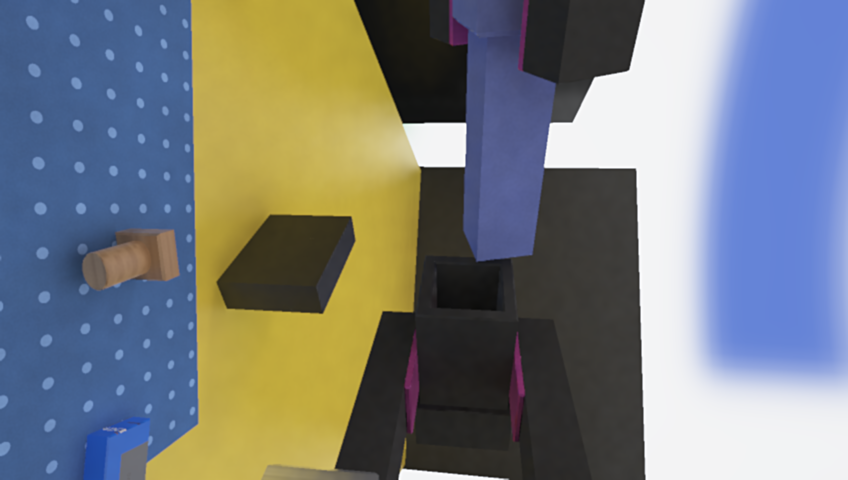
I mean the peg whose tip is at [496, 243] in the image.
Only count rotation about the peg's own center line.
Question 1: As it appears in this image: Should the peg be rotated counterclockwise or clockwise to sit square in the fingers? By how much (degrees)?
16° counterclockwise
